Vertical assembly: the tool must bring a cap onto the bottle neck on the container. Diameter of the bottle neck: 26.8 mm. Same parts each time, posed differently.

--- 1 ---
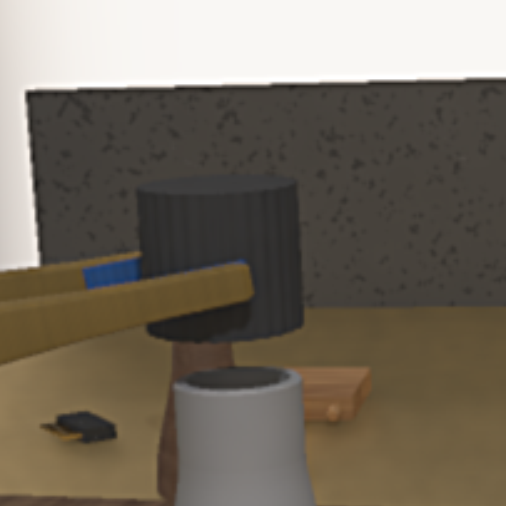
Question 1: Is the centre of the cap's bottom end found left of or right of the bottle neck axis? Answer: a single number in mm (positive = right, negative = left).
-2
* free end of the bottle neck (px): (237, 378)
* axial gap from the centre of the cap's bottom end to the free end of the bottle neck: 10 mm

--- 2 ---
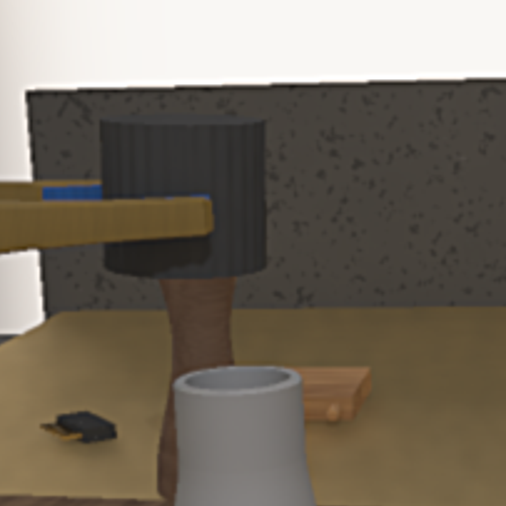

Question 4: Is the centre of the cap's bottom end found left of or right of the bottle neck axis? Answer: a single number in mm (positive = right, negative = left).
-9
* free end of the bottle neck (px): (237, 378)
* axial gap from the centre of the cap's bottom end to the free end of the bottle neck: 24 mm

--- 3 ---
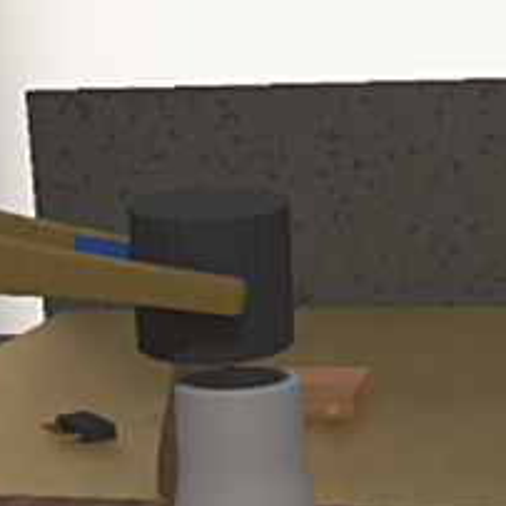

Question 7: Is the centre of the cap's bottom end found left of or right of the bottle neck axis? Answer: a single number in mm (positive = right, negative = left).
-4
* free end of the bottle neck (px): (237, 378)
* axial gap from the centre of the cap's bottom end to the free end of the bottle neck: 7 mm

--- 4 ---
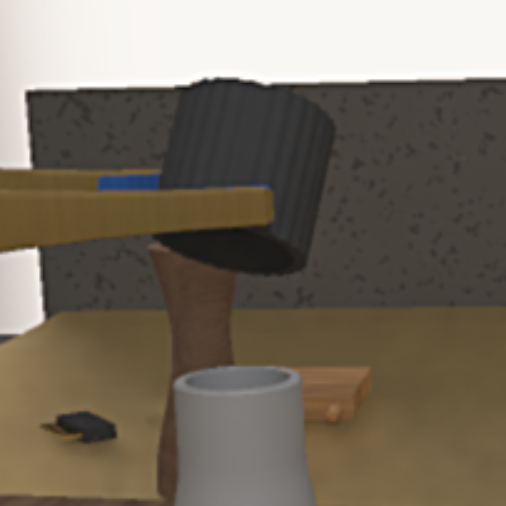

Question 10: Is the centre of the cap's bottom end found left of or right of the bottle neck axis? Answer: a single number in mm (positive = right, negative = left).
0
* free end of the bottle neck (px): (237, 378)
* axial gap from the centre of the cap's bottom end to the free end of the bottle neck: 28 mm

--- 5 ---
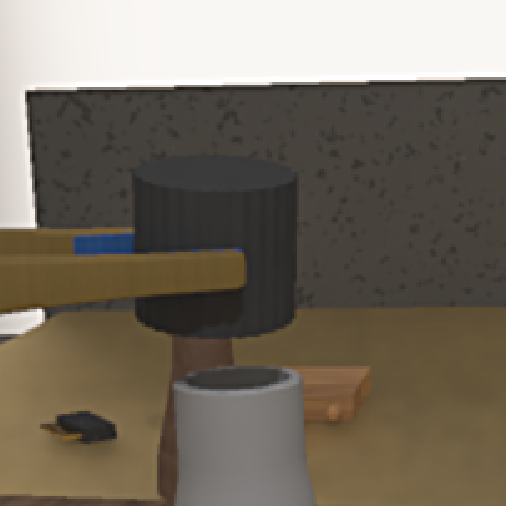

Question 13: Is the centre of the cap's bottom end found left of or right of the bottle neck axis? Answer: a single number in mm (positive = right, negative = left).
-4
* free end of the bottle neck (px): (237, 378)
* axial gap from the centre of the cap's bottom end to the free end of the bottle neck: 14 mm

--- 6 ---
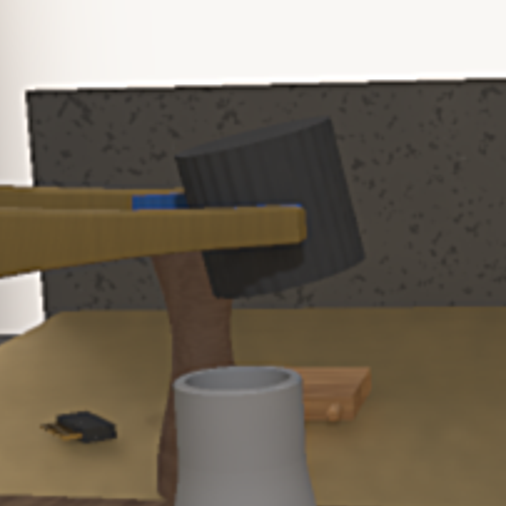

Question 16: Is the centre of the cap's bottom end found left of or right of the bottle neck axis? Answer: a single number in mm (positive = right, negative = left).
12
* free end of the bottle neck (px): (237, 378)
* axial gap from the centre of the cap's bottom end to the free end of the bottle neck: 20 mm

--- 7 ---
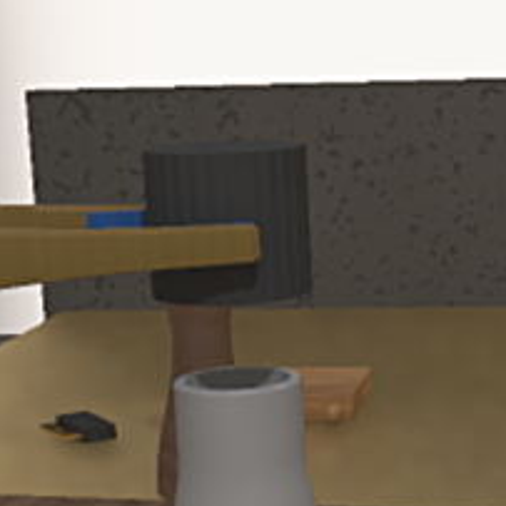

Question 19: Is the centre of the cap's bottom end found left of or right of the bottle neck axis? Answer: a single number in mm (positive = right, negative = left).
0
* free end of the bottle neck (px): (237, 378)
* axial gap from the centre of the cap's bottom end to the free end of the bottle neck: 18 mm
